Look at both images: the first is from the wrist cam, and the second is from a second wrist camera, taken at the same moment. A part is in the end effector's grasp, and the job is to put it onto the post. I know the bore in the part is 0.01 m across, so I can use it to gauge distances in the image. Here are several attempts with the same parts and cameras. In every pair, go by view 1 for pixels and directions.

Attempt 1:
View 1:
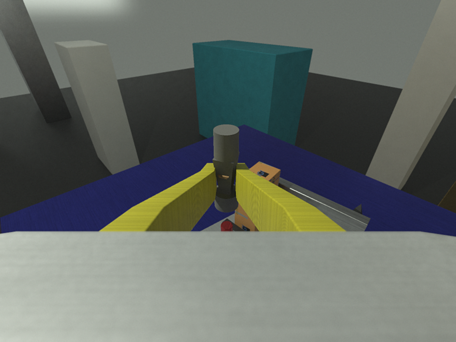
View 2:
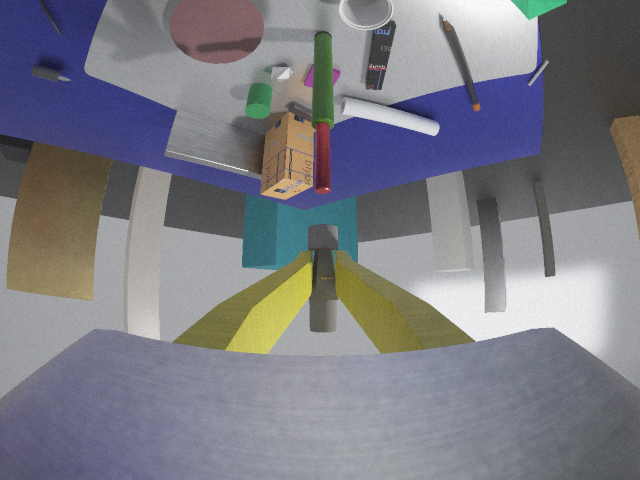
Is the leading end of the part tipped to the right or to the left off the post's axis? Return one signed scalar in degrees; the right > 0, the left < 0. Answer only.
0

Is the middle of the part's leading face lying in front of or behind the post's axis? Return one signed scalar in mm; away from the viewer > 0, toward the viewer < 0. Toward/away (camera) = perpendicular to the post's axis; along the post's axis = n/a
0.0

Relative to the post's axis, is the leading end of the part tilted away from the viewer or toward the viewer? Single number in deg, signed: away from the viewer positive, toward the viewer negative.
0

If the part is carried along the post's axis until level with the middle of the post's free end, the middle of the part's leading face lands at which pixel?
[226, 225]

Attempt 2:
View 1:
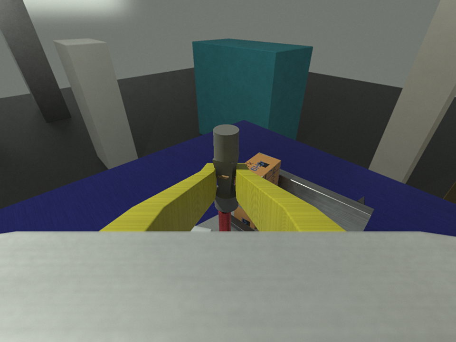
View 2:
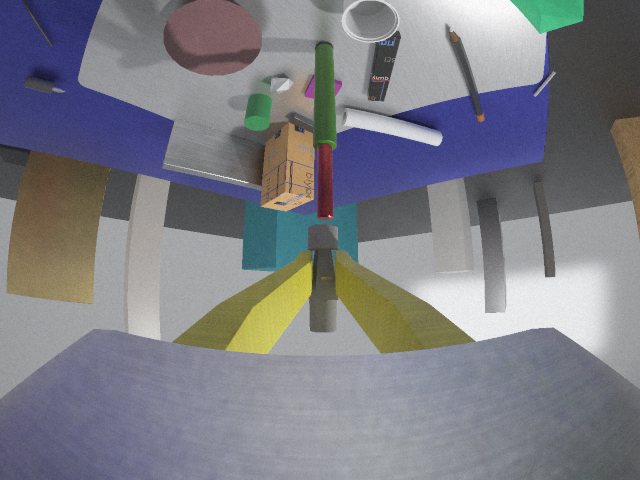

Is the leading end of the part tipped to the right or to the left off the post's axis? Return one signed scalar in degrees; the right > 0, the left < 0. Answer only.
0

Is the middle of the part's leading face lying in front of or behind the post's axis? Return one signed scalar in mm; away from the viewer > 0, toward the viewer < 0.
-0.7

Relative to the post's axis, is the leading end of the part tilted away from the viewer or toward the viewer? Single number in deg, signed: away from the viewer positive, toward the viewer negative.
0

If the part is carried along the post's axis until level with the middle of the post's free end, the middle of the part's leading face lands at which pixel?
[226, 209]

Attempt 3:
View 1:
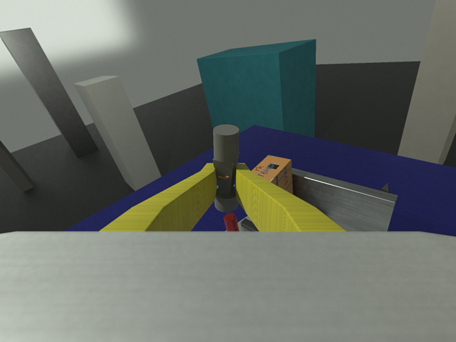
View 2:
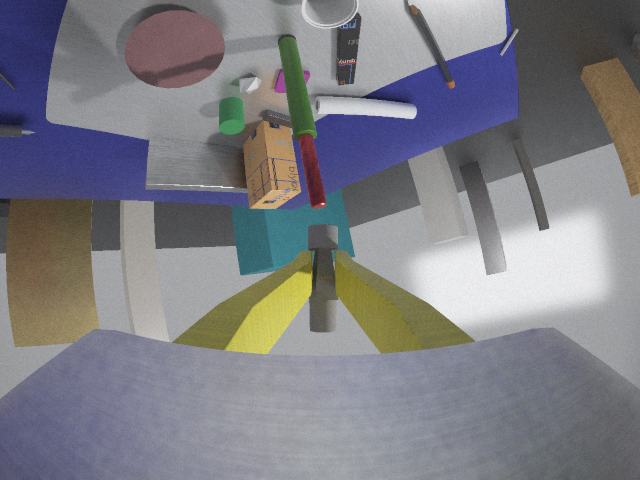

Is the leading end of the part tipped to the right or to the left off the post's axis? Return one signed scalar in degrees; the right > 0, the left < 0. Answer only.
-10

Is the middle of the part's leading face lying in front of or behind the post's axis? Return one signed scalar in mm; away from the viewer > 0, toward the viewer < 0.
0.0

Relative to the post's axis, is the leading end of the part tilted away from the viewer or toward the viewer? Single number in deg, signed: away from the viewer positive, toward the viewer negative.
4

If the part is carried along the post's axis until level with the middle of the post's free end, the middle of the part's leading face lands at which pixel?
[229, 216]

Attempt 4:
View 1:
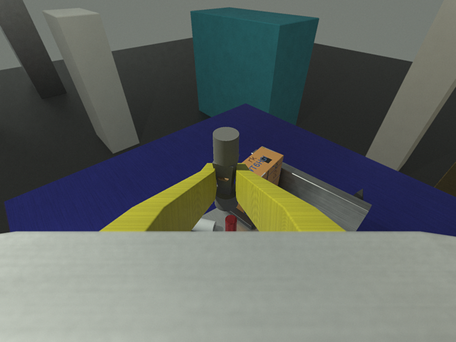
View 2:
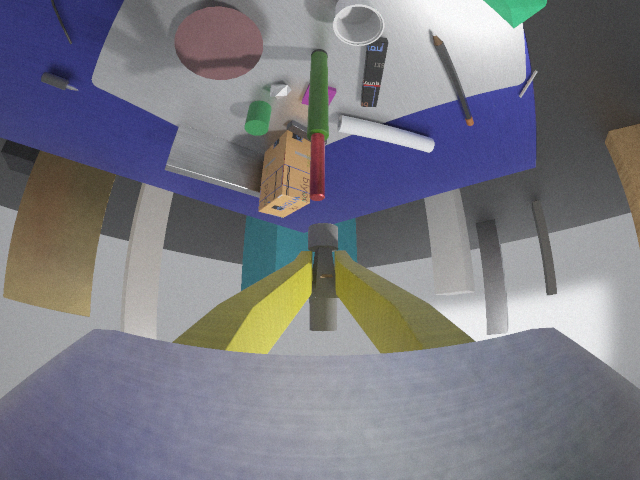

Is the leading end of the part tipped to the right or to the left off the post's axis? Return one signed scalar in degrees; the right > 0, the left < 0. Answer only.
0

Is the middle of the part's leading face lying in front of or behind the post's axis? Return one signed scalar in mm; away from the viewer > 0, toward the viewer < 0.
1.0

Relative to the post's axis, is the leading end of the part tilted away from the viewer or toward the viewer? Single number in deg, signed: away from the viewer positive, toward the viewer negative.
0

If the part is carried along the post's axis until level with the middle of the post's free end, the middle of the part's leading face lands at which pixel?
[226, 218]
